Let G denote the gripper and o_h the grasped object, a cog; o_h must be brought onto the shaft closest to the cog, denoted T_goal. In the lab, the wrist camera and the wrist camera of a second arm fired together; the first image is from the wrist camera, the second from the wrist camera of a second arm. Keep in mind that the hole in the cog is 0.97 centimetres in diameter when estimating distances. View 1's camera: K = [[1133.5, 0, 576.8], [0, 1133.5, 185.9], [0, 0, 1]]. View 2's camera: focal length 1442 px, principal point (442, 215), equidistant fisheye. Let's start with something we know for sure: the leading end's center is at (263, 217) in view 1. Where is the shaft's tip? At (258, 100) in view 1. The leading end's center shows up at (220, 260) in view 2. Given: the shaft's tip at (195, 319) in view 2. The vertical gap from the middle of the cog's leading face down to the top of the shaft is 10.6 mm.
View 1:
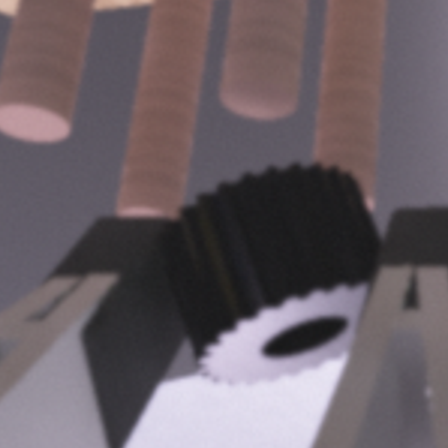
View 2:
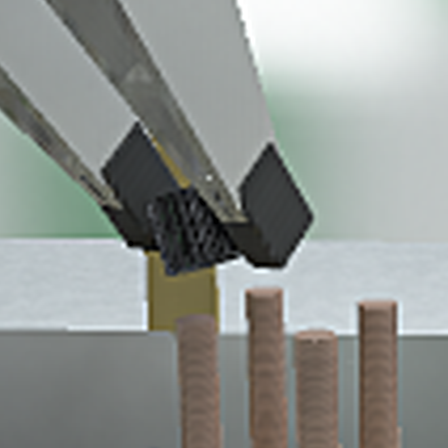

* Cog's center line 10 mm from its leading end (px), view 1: (291, 296)
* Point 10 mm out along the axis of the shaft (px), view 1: (249, 182)
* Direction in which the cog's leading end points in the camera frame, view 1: [-0.40, -0.84, 0.38]
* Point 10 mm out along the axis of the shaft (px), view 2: (194, 270)
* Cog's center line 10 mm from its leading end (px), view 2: (205, 213)
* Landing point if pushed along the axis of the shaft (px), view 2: (221, 311)
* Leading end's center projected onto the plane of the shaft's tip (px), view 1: (272, 134)
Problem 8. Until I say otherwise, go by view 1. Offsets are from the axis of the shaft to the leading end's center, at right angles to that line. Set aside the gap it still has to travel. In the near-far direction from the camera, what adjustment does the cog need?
Move it nearer the camera.
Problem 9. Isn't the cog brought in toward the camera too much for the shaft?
No
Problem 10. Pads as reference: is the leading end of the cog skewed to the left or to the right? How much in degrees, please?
Left, 22°
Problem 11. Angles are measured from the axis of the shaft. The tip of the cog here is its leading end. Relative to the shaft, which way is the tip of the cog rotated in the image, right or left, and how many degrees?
Left, 22 degrees
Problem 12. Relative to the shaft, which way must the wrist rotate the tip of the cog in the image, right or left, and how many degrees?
Right, 22 degrees
